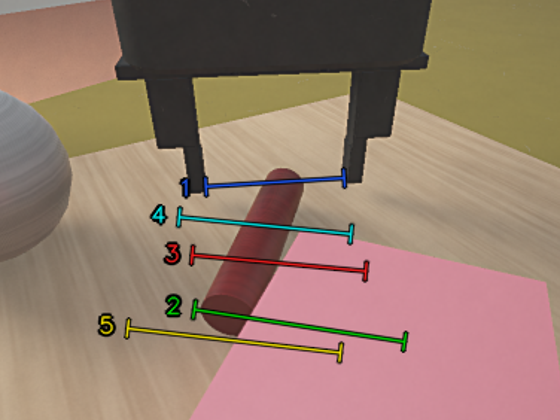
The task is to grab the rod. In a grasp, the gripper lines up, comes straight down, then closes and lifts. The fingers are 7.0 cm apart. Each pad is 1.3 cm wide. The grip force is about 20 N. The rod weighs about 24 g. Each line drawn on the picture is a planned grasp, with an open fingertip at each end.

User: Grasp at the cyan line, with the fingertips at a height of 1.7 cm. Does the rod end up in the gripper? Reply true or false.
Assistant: false
